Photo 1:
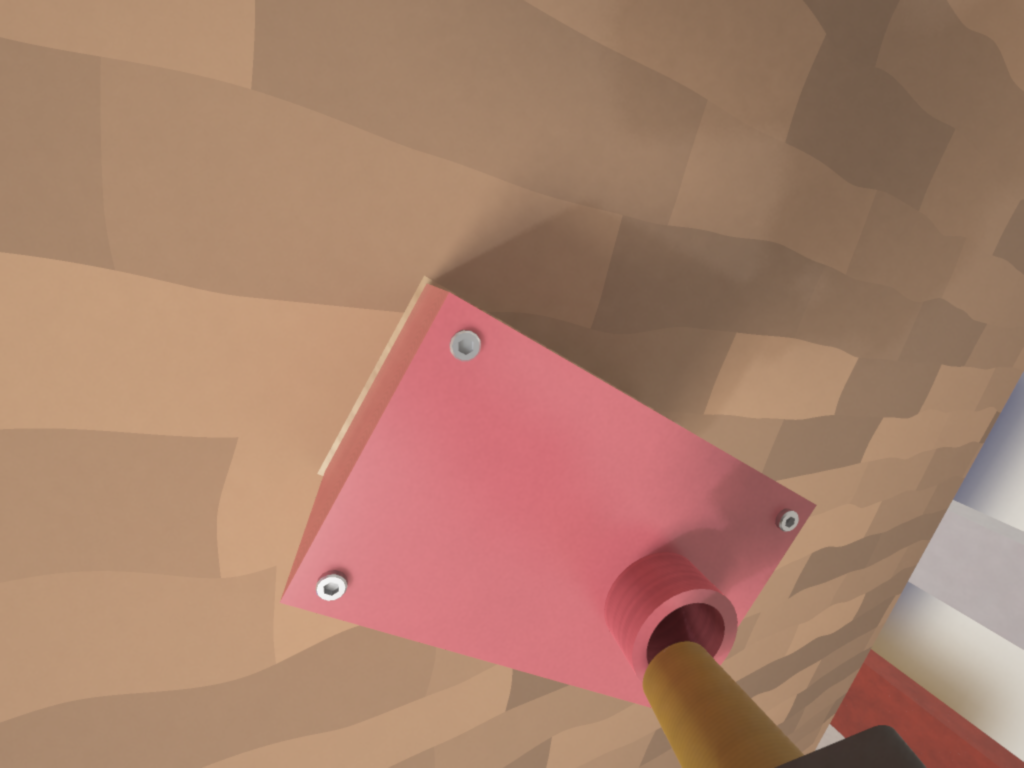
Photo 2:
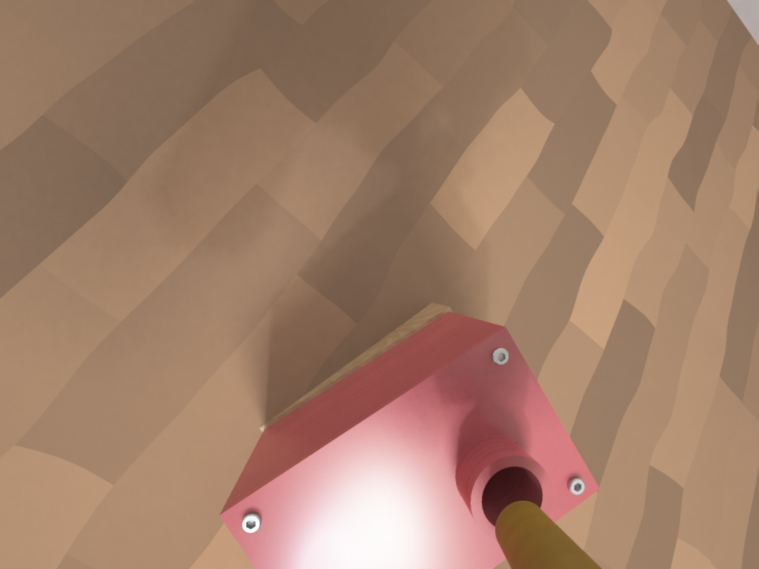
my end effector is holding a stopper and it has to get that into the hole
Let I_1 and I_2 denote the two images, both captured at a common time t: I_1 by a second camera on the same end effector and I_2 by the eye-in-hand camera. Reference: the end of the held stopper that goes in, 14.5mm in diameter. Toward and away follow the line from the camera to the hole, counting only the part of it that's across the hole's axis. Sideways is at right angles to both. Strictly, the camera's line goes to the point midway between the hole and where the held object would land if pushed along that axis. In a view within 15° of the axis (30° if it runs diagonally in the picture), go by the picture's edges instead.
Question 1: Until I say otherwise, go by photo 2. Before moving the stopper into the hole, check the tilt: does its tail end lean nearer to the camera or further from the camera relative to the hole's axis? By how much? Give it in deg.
0.0 degrees
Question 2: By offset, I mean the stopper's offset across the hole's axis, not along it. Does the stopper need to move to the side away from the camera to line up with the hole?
No
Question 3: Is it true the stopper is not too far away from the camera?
No
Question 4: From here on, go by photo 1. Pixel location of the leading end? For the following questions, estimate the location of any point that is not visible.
(676, 673)
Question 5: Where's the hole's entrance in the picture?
(686, 641)
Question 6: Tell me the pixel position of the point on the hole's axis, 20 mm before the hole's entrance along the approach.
(780, 760)
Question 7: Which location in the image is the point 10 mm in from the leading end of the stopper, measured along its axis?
(717, 732)
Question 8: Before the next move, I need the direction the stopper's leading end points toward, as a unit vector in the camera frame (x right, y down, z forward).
[-0.25, -0.23, 0.94]
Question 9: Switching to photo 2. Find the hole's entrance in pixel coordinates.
(512, 498)
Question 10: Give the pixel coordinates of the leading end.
(520, 527)
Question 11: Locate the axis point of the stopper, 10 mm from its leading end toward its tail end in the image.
(547, 564)
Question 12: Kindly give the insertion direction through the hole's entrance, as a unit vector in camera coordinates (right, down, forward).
[-0.13, -0.01, 0.99]
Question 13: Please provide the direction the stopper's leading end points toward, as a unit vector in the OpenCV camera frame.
[-0.13, -0.01, 0.99]
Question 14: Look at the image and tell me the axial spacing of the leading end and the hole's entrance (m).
0.0032 m
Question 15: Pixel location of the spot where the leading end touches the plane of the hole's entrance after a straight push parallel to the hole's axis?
(513, 517)
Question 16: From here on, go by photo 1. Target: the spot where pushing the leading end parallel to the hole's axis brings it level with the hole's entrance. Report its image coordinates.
(665, 657)
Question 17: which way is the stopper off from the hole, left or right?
left
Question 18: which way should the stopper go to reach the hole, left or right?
right
